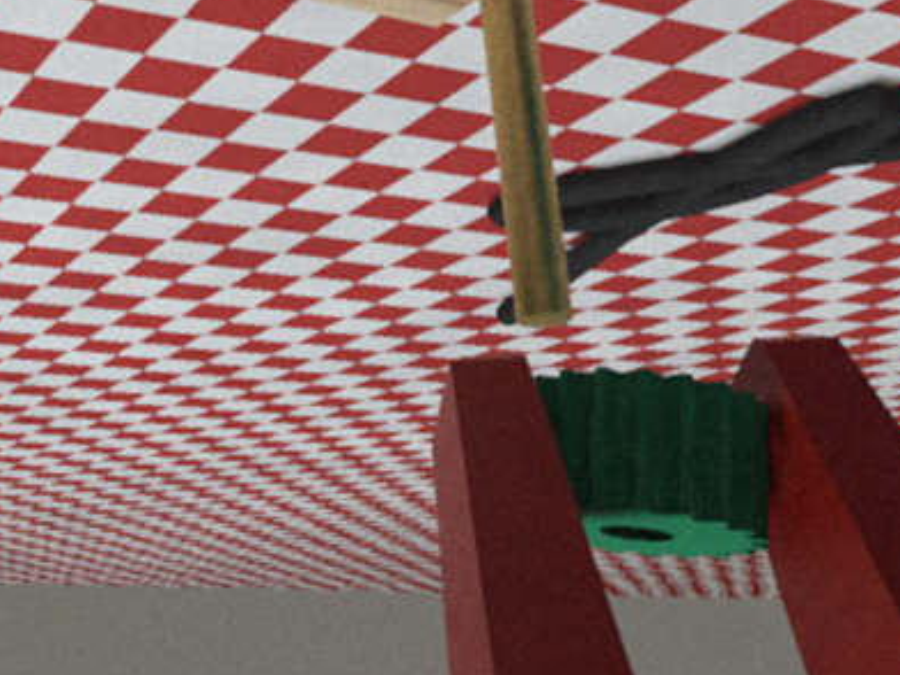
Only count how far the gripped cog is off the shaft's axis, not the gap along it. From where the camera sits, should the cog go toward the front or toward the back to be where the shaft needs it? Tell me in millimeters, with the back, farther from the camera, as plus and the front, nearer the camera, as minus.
+22.8 mm

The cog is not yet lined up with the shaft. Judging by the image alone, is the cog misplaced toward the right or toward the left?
Toward the right

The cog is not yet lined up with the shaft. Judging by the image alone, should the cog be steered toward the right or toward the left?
Toward the left

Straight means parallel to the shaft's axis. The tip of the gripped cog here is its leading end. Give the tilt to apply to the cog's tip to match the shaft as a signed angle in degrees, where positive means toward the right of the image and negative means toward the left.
-9°

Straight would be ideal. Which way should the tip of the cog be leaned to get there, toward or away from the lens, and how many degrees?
Toward the lens, 4°

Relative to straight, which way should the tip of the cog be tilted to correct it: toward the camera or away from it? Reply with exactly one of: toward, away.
toward
